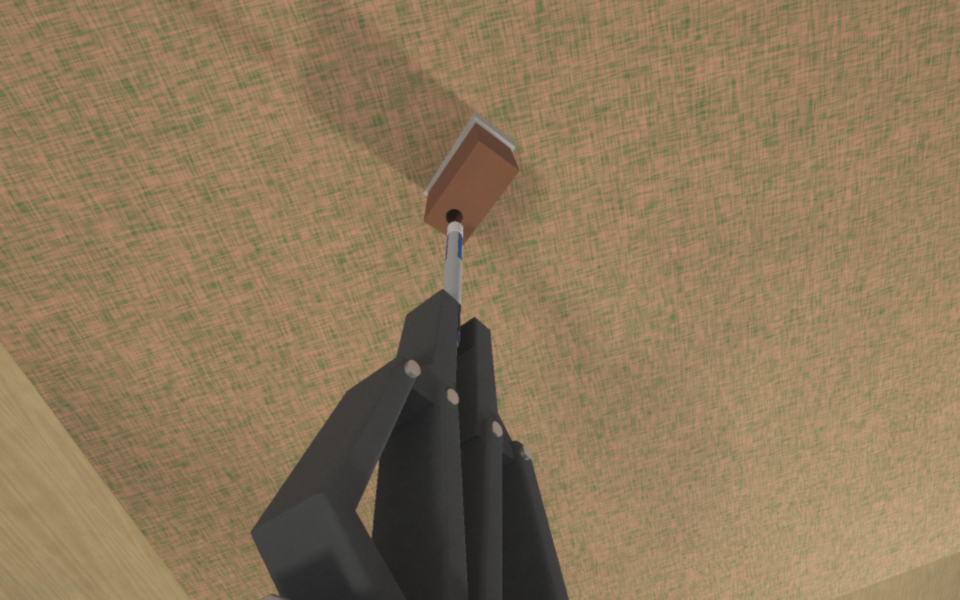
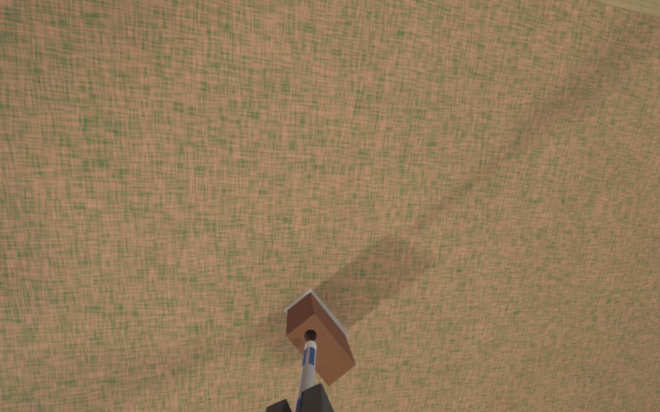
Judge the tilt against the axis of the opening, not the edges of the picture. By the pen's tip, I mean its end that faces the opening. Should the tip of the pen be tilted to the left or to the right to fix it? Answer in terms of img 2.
The tip should be tilted to the left.

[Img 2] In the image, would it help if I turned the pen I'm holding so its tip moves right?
No

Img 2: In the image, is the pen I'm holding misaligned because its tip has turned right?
Yes

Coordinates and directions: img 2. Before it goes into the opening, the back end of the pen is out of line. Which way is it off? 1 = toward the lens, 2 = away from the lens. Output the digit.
1

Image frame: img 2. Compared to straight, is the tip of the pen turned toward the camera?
No

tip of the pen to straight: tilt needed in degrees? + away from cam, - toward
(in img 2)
-4°
